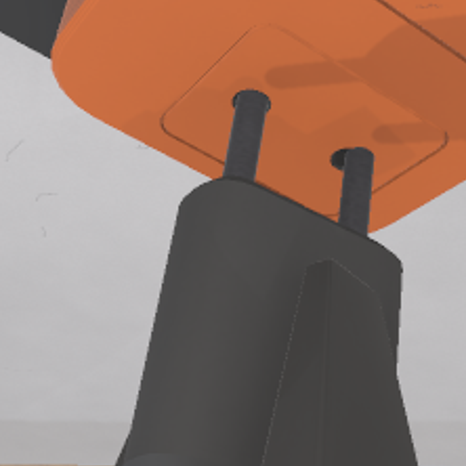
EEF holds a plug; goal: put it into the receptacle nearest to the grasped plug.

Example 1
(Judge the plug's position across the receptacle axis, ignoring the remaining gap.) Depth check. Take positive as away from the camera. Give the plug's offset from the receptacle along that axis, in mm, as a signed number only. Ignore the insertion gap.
-5

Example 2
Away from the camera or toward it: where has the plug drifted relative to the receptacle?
Toward it

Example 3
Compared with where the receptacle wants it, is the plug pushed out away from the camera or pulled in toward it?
Pulled in

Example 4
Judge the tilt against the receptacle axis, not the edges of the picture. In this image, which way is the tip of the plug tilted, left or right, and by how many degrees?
Right, 2 degrees

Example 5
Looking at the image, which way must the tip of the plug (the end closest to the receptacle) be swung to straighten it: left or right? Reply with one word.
left

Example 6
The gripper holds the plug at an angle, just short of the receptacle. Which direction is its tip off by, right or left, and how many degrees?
Right, 2 degrees

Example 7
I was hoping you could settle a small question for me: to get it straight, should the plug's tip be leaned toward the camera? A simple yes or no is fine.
No

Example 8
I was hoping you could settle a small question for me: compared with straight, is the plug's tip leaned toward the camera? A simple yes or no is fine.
Yes

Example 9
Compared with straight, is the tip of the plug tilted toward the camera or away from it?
The tip is tilted 3° toward the camera.

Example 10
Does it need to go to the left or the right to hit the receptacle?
left

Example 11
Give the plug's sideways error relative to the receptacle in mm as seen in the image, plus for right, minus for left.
+1 mm

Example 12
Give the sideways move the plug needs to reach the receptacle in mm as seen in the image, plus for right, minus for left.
-1 mm

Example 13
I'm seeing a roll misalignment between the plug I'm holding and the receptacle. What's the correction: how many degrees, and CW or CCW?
4° CW

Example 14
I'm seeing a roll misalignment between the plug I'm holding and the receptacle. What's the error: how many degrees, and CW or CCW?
4° CCW

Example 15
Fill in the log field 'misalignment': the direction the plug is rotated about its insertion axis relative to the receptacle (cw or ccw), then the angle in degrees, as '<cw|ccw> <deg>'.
ccw 4

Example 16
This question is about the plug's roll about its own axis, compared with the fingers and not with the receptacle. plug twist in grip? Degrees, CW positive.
-15°
